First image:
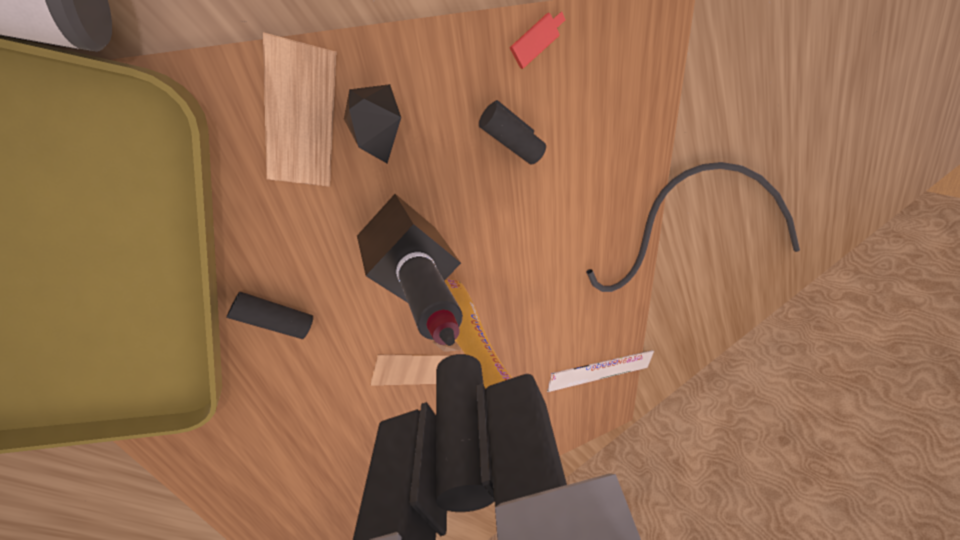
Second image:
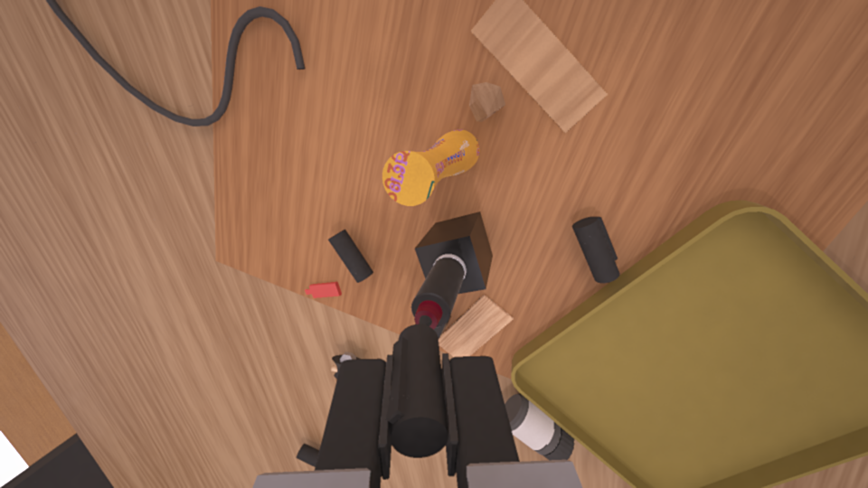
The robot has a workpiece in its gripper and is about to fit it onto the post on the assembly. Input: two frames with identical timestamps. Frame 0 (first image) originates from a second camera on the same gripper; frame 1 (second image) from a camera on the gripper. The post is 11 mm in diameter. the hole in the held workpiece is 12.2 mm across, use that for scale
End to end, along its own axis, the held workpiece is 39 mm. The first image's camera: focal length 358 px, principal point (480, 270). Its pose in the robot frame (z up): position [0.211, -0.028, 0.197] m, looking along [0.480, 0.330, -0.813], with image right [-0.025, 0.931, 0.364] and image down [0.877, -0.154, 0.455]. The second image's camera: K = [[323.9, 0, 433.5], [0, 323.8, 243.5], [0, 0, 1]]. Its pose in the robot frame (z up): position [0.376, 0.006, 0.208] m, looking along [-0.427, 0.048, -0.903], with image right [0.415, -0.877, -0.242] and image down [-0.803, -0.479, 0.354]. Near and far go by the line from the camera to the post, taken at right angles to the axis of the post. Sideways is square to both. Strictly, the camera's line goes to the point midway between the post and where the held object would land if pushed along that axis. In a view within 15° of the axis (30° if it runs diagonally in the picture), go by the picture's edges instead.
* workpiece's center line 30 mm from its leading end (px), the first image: (464, 462)
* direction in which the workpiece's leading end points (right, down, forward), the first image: [-0.10, -0.58, 0.81]
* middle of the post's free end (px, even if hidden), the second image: (422, 327)
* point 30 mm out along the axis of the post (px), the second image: (396, 383)
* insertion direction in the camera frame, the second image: [0.24, -0.35, 0.90]
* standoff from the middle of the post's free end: 10.5 mm
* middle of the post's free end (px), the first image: (450, 342)
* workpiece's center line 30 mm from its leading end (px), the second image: (419, 409)
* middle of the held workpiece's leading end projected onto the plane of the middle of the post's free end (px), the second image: (425, 324)
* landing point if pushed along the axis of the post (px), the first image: (449, 348)
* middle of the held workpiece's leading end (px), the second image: (418, 340)
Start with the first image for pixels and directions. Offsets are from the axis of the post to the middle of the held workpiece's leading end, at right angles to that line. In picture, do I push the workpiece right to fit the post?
Yes
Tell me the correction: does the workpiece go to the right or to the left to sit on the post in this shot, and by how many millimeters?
To the right, 1.2 millimeters
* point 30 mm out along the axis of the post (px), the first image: (482, 408)
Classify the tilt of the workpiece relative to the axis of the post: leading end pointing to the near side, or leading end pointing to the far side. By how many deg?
near side, 2.0°
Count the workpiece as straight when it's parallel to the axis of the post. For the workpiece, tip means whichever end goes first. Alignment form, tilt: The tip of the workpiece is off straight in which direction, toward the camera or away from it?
The tip is off straight by 2.0° toward the camera.
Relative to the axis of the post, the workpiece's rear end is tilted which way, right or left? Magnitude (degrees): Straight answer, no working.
left, 16.9°
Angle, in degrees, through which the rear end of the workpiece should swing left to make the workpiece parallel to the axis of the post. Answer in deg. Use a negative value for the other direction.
-16.9
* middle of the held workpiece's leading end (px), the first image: (458, 368)
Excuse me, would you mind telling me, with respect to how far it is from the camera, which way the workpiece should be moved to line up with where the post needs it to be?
Nearer the camera
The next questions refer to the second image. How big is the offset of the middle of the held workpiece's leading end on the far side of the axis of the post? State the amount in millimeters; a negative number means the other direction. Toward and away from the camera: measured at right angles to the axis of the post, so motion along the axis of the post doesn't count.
-2.5
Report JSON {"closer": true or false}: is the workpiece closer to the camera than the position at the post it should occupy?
{"closer": true}
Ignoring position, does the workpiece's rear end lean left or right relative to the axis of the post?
right
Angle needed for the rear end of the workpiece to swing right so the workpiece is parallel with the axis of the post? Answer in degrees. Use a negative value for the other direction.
-15.9
